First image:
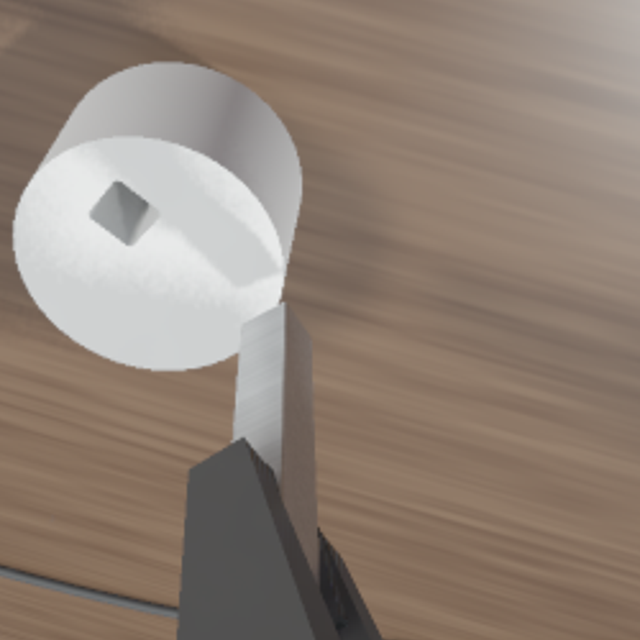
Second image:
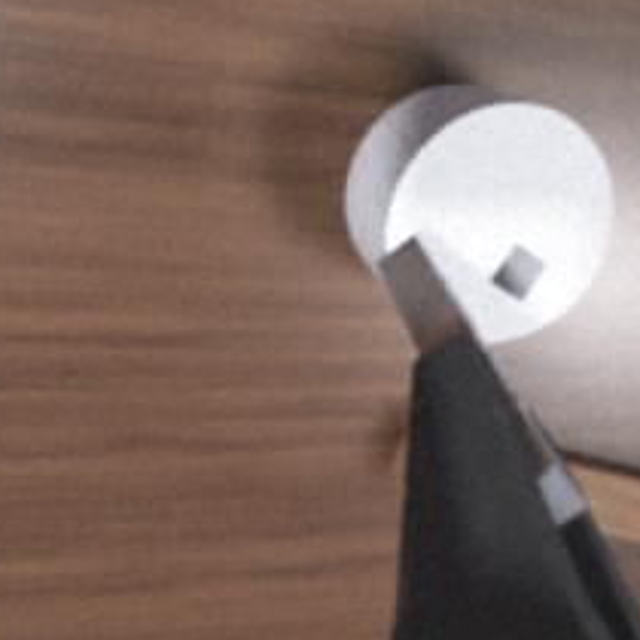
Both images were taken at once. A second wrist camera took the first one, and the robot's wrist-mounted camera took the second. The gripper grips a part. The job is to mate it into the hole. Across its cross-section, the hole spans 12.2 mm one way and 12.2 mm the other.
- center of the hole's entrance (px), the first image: [123, 214]
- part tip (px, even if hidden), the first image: [276, 331]
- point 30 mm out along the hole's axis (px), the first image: [85, 297]
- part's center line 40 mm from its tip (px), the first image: [273, 454]
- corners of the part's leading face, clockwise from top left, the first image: [243, 324], [284, 302], [309, 337], [268, 358]
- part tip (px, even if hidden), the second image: [407, 263]
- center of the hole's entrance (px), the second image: [519, 272]
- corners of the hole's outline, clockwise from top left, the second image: [515, 241], [549, 263], [522, 303], [488, 281]
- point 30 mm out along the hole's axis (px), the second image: [579, 314]
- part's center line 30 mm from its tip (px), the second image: [443, 330]
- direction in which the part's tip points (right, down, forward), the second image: [-0.21, -0.47, 0.86]
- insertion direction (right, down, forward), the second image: [-0.31, -0.34, 0.89]
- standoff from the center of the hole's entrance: 16.8 mm
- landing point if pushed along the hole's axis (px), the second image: [383, 242]
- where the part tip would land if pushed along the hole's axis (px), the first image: [286, 283]
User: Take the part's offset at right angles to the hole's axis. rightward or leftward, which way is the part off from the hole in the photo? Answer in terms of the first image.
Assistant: rightward
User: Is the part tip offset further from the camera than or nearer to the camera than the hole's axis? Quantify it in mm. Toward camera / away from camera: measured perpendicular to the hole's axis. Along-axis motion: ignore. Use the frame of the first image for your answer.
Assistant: further, 3.7 mm
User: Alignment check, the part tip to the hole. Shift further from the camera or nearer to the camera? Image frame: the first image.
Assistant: nearer
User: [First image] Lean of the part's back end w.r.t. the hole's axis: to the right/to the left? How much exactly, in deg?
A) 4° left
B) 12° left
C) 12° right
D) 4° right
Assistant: D
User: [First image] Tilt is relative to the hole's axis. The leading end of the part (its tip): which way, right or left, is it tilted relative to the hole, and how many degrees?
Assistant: Left, 4°
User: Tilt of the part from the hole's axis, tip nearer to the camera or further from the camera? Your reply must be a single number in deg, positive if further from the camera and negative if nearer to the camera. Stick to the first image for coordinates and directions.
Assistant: 8
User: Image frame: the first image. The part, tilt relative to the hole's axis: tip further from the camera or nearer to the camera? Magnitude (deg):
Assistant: further, 8°
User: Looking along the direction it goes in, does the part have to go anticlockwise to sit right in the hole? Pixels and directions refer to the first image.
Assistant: Yes
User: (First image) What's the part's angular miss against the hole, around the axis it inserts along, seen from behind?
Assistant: 17 degrees clockwise
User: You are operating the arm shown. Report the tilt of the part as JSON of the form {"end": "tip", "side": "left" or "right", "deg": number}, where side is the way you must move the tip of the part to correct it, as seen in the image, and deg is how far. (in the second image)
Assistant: {"end": "tip", "side": "left", "deg": 6}
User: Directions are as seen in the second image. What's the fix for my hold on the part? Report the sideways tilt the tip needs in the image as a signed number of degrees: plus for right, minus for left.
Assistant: -6°
